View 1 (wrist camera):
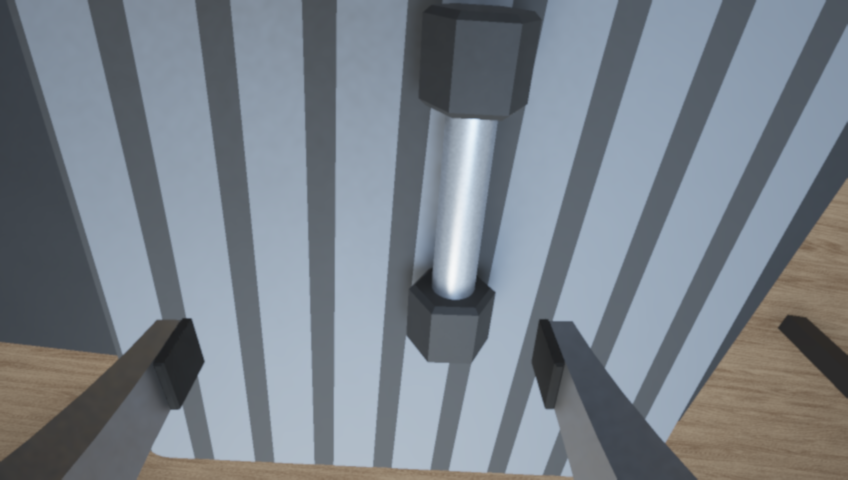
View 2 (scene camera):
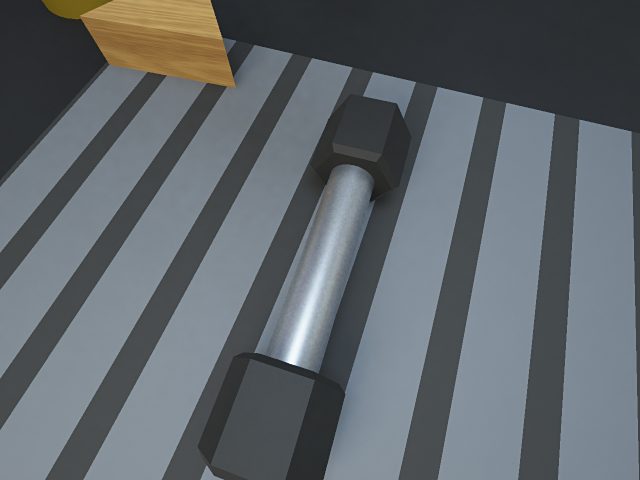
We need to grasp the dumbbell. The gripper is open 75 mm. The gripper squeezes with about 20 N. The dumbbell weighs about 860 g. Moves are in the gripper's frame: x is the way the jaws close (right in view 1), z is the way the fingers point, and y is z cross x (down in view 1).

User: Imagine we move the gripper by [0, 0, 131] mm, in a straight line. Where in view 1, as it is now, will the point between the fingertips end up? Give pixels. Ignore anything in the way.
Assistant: [392, 143]

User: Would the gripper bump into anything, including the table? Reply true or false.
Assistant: true

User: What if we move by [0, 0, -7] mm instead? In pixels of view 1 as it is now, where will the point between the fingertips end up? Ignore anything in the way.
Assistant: [365, 361]

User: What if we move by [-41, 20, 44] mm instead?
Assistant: [257, 292]

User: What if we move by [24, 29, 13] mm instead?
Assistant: [463, 386]

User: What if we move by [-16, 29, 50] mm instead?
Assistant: [338, 301]

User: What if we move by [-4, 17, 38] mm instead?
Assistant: [367, 296]

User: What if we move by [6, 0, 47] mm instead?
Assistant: [401, 235]

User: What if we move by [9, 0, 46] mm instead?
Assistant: [410, 236]
